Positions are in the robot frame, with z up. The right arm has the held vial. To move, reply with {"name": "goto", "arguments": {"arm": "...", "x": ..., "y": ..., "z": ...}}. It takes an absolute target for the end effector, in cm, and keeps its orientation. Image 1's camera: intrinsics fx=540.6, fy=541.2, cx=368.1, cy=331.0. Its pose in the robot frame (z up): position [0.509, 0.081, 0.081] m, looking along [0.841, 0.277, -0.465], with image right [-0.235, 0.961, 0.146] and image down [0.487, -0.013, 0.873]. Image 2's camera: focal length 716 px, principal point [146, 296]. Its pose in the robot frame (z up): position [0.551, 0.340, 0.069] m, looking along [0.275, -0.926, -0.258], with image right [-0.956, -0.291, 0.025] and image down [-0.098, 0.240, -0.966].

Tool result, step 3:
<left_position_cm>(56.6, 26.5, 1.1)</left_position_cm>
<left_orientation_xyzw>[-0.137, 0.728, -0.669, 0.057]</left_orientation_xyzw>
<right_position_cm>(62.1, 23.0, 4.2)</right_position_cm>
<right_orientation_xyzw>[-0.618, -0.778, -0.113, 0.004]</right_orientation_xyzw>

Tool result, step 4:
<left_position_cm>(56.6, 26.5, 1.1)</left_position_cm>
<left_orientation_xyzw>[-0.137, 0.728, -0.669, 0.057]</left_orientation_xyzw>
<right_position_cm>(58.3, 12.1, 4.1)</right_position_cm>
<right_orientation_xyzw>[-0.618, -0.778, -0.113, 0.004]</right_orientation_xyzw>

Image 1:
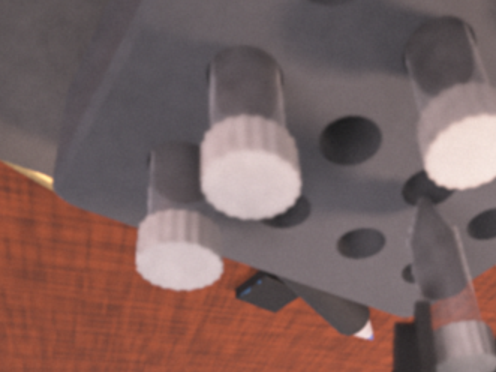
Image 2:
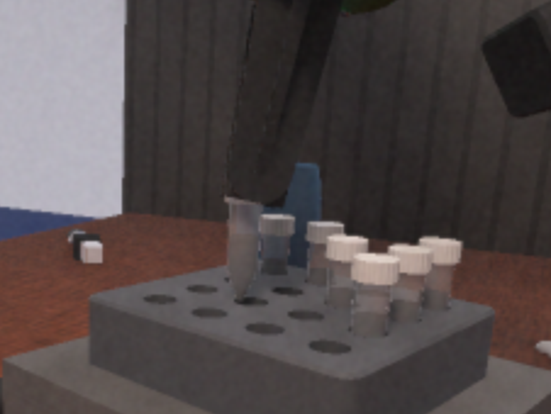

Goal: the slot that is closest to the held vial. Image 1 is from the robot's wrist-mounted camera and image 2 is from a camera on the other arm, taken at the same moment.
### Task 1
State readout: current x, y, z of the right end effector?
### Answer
(58.3, 12.1, 4.1)
